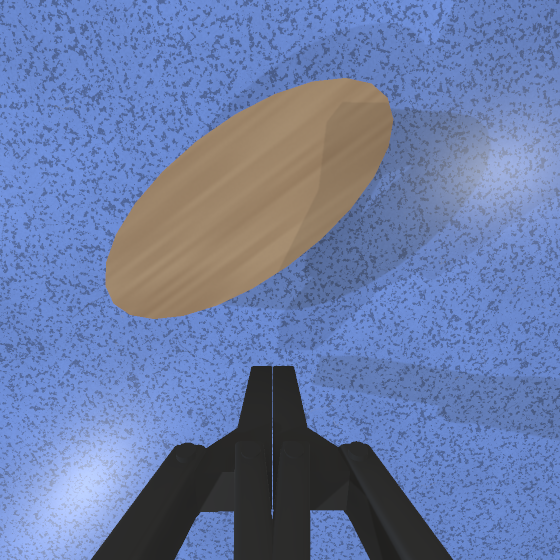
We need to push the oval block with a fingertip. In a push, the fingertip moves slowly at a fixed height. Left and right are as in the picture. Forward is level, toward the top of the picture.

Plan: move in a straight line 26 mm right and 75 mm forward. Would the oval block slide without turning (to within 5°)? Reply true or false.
false

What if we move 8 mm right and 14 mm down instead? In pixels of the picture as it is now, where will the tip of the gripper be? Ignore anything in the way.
(293, 364)
